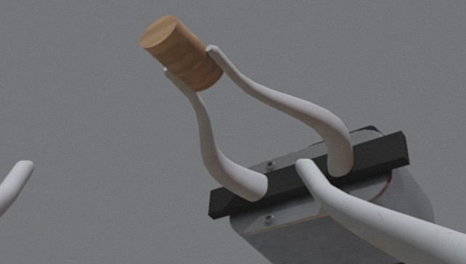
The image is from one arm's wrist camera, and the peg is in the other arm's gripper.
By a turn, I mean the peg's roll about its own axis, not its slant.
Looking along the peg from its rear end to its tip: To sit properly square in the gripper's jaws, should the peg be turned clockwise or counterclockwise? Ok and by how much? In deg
Counterclockwise, 7 degrees
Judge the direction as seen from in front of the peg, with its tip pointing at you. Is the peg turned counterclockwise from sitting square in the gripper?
Yes
